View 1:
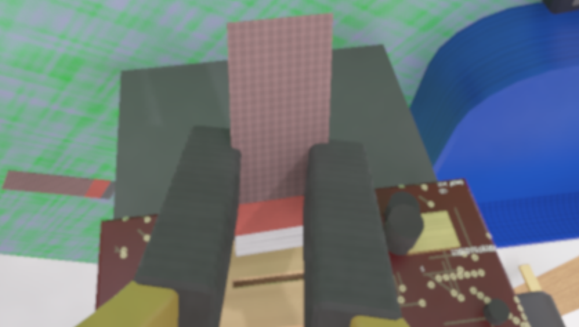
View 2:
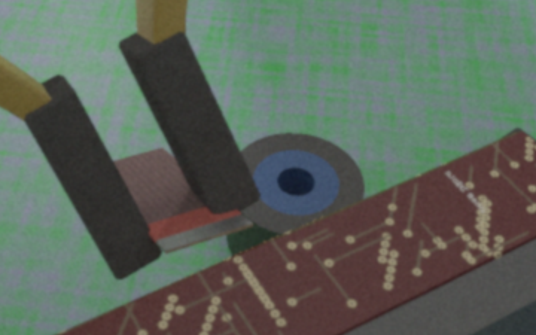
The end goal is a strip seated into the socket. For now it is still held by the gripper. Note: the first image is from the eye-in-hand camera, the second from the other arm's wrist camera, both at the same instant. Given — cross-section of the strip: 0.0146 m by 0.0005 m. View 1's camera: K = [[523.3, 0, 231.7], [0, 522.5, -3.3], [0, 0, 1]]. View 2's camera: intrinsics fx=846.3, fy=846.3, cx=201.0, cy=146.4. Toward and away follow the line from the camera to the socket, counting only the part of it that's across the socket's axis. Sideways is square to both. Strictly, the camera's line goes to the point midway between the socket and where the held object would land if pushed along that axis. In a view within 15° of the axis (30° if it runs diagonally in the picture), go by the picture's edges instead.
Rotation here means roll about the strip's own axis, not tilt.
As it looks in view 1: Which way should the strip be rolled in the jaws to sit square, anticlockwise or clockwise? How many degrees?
17° clockwise
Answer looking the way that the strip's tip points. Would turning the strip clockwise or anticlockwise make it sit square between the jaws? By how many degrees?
17° clockwise
